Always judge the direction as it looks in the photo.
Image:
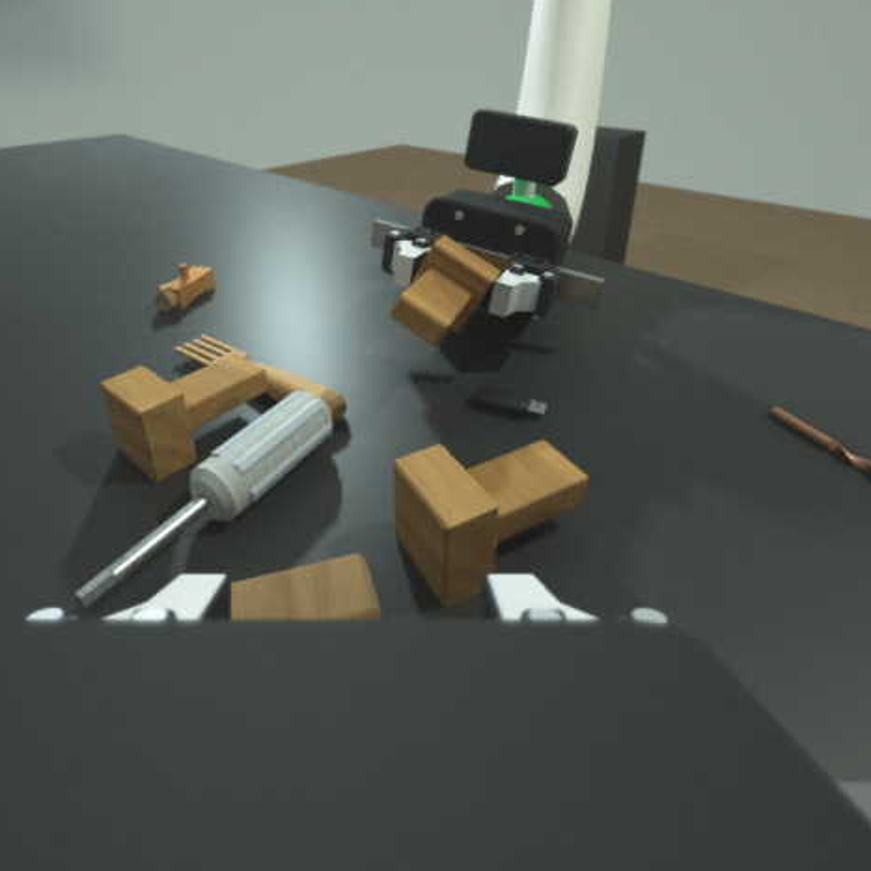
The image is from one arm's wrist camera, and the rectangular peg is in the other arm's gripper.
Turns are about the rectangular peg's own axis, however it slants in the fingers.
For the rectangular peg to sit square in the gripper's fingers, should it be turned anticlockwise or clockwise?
Anticlockwise

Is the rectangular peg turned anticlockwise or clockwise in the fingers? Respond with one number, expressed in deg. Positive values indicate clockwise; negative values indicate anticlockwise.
20
